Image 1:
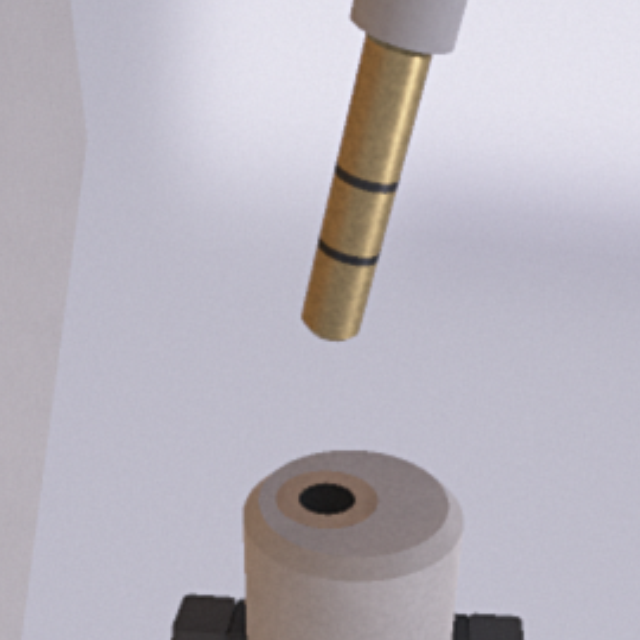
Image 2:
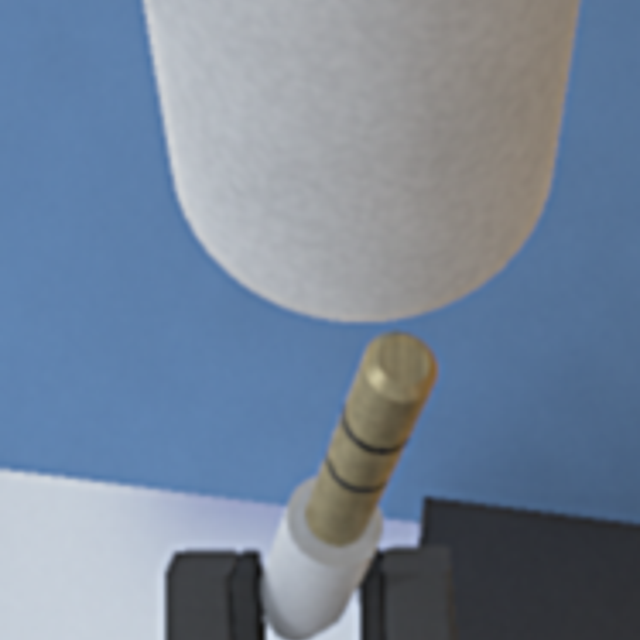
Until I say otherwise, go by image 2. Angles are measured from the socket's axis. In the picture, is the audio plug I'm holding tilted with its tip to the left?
No
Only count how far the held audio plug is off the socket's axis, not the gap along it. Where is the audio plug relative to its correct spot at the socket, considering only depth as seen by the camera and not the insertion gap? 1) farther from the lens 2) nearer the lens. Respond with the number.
2
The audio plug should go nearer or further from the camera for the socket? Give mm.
Further, 1.6 mm.
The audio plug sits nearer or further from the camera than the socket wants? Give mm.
Nearer, 1.6 mm.
